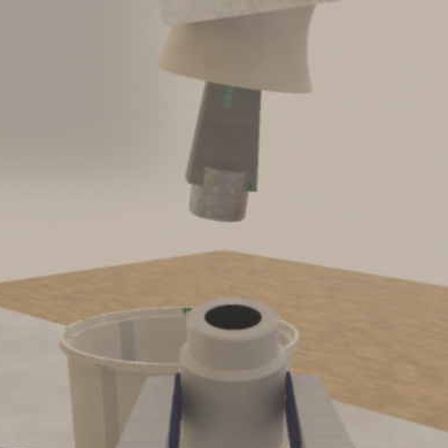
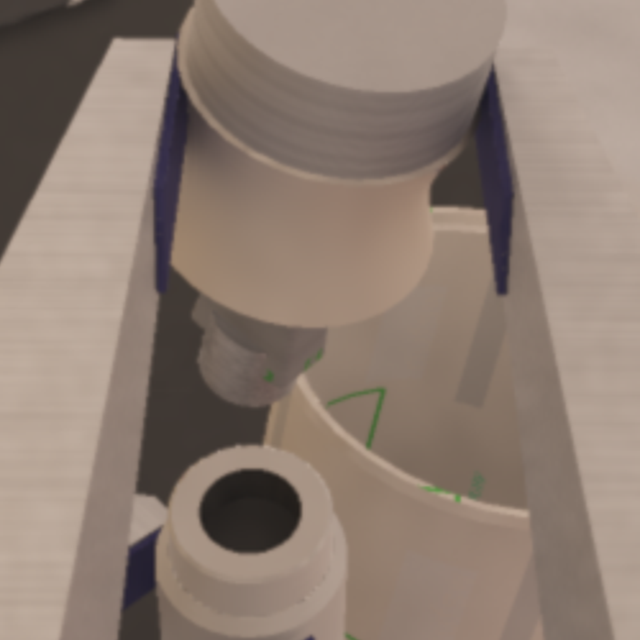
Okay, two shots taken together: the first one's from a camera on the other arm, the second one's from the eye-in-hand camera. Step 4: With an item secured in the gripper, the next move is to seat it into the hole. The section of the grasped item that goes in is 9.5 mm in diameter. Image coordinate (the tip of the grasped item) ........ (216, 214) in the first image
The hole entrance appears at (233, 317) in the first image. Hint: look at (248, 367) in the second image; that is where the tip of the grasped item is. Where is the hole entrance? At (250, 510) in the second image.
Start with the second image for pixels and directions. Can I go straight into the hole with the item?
Not yet. Tilt the item's rear end 11° left, pivoting on its leading end. Move the item 3.7 mm toward the camera. Then slide it straight in.
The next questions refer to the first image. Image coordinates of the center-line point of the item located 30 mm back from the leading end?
(241, 21)
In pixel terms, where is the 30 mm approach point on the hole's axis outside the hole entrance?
(233, 146)
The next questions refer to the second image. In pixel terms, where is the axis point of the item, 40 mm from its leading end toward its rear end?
(335, 61)
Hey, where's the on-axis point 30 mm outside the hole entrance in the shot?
(246, 313)
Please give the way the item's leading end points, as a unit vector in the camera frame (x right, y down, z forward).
[-0.24, 0.68, 0.69]
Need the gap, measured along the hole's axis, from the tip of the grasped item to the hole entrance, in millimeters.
17.8 mm
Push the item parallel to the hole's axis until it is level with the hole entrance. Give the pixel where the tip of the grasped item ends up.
(250, 479)
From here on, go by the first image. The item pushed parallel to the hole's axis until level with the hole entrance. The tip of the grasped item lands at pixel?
(217, 310)
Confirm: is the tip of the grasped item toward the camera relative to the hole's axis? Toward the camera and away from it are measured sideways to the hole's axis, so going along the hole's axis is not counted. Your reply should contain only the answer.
No
